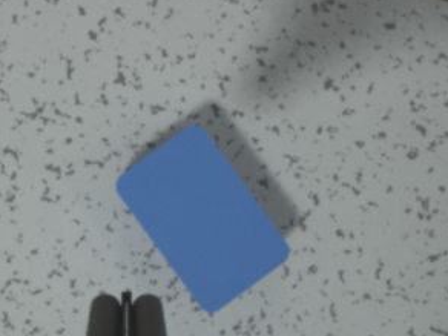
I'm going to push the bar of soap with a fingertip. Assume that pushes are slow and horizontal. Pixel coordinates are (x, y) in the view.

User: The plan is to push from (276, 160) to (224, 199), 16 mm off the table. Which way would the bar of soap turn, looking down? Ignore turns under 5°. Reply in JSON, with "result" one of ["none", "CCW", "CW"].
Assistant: {"result": "none"}
